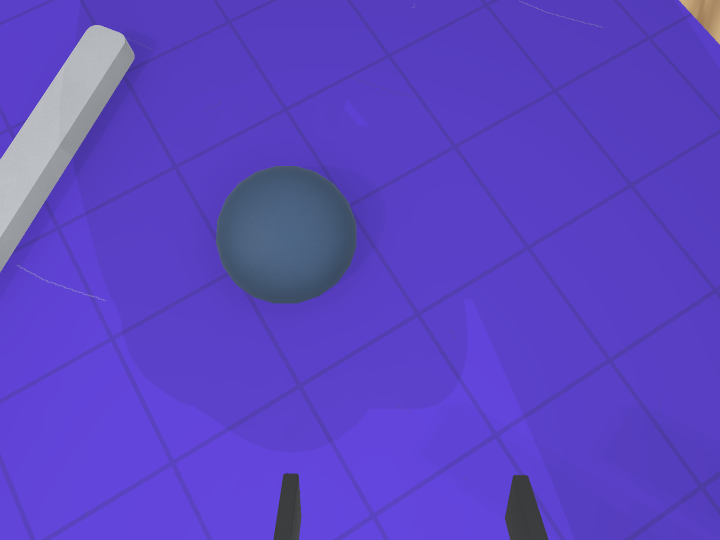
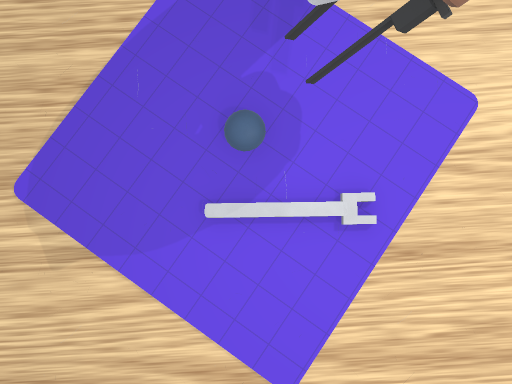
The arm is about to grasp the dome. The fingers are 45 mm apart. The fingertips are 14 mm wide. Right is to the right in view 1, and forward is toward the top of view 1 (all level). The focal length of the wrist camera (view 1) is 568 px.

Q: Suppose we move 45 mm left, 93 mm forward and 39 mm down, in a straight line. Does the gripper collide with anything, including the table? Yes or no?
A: Yes

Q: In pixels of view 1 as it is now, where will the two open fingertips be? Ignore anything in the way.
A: [184, 178] and [321, 179]

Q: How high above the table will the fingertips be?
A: -3 mm

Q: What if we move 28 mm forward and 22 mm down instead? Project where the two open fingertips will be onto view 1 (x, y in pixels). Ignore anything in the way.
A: [311, 373] and [479, 374]

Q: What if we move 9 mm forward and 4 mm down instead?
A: [303, 448] and [500, 450]

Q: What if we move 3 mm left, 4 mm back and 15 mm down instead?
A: [292, 506] and [479, 507]
